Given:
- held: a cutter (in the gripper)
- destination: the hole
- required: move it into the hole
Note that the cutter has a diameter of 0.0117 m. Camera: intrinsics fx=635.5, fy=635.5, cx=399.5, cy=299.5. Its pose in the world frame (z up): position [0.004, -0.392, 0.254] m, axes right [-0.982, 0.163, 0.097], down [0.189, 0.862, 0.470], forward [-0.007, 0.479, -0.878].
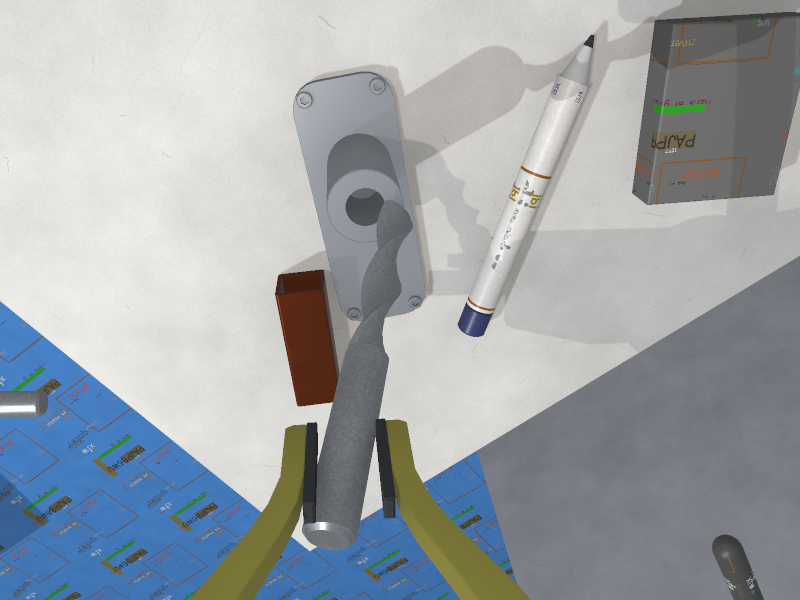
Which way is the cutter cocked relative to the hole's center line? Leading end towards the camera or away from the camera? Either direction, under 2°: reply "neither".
towards

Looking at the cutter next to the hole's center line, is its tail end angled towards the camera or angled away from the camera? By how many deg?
away, 15°

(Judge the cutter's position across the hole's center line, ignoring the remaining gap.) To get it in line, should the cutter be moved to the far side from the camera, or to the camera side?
To the camera side, 2.5 mm.

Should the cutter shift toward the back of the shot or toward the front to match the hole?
Toward the front

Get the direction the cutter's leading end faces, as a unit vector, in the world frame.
[-0.26, -0.26, -0.93]

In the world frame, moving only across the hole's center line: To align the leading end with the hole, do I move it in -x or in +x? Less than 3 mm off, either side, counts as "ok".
+x

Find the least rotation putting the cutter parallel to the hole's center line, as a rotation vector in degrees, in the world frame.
[15, -15, 0]

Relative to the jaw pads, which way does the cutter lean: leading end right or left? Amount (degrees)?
right, 12°
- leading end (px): (397, 211)
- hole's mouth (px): (365, 207)
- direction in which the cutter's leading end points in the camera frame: [0.13, -0.71, 0.70]
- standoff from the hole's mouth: 3.4 mm
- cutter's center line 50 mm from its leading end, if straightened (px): (416, 278)
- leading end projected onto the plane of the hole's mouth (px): (397, 208)
